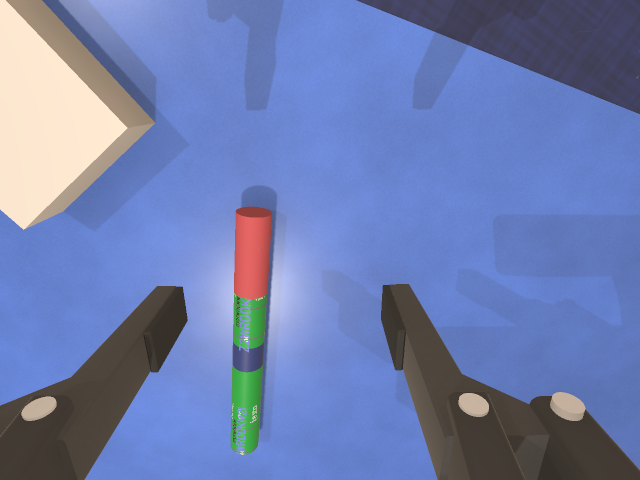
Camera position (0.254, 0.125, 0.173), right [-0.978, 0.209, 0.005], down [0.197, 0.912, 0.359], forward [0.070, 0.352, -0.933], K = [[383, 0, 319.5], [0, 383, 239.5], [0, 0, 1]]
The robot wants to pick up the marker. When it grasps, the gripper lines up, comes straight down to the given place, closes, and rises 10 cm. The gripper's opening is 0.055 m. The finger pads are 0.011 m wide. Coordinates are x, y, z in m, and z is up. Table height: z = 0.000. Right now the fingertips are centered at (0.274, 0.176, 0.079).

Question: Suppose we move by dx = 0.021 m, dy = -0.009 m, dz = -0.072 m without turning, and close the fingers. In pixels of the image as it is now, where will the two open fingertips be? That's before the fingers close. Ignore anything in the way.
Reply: (185, 213) and (307, 212)

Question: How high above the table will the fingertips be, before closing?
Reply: 0.007 m

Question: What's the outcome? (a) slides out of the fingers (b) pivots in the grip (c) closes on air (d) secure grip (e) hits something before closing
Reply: d

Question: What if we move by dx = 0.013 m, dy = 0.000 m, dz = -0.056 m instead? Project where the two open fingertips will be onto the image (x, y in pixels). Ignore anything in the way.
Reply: (199, 240) and (330, 239)

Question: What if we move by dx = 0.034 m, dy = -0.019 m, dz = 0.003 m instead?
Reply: (33, 270) and (244, 269)

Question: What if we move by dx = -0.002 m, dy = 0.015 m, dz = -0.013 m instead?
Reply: (220, 321) and (388, 320)

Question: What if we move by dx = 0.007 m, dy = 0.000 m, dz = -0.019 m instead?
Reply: (184, 277) and (351, 275)

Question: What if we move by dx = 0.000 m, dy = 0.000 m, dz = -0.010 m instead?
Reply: (196, 285) and (376, 284)

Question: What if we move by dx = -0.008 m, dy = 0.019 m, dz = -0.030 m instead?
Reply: (250, 300) and (399, 299)

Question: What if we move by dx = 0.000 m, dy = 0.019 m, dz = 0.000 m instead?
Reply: (207, 358) and (391, 356)
